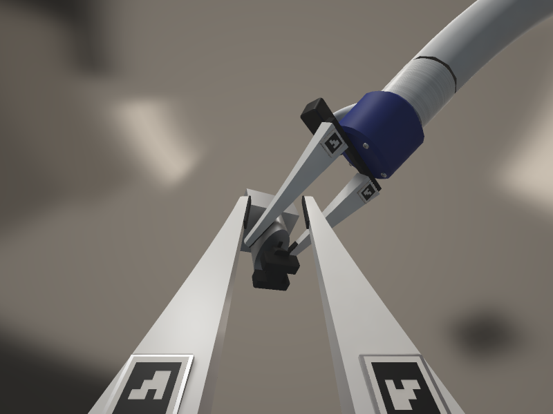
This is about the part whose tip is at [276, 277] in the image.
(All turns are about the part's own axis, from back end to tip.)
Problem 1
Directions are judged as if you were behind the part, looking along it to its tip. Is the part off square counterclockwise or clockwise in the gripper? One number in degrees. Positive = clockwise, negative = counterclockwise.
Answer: 28

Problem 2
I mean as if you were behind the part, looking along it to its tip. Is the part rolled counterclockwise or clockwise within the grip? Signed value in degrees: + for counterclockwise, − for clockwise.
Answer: -28

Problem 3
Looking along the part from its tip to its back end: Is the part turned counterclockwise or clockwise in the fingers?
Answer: counterclockwise

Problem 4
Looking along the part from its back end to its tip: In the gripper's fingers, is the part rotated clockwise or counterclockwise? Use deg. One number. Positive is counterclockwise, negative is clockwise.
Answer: -28
